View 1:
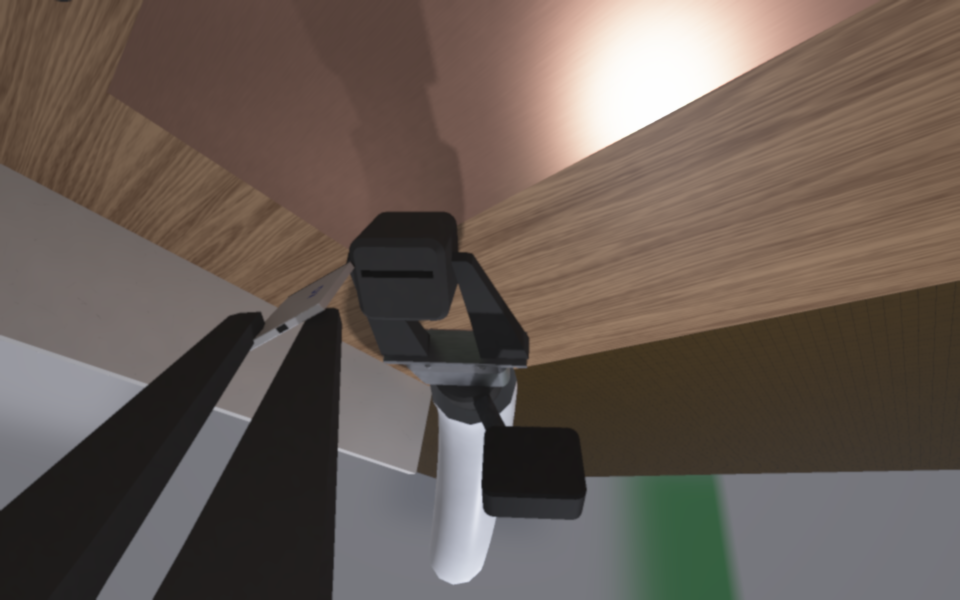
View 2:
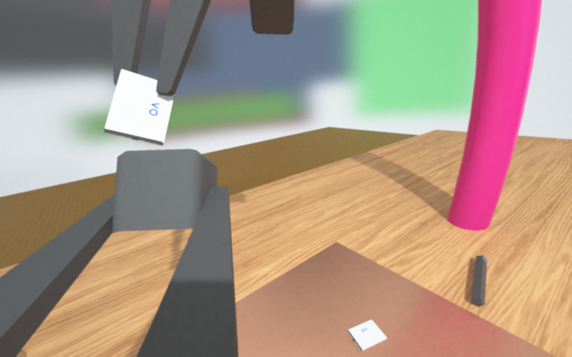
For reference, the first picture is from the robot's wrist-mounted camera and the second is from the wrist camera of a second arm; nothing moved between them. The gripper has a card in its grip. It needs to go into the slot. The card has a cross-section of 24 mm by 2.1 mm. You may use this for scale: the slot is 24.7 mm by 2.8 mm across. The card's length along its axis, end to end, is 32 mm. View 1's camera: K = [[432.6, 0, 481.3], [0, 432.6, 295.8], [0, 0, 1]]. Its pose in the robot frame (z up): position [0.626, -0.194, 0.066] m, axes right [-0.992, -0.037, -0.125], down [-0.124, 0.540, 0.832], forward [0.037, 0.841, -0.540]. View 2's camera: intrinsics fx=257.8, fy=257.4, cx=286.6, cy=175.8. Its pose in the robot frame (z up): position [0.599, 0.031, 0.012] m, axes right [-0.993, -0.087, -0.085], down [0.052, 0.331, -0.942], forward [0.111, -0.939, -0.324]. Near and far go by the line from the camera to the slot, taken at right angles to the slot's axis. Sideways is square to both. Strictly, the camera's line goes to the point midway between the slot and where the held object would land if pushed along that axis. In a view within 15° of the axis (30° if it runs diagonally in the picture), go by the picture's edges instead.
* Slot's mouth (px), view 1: (396, 274)
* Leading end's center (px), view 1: (321, 281)
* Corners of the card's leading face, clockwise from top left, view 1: (289, 295), (351, 260), (355, 265), (293, 300)
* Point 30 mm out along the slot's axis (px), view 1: (367, 322)
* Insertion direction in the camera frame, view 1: [0.09, -0.48, 0.87]
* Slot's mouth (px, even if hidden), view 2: (176, 159)
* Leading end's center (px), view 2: (134, 139)
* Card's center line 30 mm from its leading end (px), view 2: (149, 82)
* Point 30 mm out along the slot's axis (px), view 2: (178, 96)
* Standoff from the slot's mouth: 10.9 mm
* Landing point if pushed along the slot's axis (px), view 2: (133, 162)
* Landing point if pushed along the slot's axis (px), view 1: (335, 266)
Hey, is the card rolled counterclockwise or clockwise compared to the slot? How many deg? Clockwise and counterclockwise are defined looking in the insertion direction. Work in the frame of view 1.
Counterclockwise, 27°
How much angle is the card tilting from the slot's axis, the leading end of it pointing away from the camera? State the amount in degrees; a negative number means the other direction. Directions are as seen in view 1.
8
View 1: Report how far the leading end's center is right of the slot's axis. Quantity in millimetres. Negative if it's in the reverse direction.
-17.4
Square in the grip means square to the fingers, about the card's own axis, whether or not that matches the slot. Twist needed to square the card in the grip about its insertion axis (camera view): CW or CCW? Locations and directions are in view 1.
CW
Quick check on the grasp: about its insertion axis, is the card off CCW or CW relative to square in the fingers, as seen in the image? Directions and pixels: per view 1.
CCW
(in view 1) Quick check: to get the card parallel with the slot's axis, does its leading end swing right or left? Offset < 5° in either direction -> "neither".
neither
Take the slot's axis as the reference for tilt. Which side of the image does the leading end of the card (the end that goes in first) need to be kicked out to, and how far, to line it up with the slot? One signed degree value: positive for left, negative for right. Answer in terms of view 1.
-2°
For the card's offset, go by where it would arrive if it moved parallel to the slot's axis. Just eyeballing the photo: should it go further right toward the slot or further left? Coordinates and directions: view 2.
It should go further right.
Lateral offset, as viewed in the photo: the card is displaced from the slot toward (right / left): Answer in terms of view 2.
Left
